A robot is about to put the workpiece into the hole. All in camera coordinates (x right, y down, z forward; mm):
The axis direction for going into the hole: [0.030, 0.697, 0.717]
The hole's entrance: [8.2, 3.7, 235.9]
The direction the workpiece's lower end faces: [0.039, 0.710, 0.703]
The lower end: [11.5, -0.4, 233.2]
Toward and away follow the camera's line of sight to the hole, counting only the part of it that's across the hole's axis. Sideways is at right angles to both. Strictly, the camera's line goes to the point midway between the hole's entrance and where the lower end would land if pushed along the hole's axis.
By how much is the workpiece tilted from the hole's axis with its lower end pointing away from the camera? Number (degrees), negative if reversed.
-1
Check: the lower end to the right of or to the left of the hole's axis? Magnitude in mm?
right, 3 mm
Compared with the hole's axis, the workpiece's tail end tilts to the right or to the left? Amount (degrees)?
left, 1 degree
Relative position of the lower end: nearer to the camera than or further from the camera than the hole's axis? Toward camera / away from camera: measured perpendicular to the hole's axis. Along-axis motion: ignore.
further
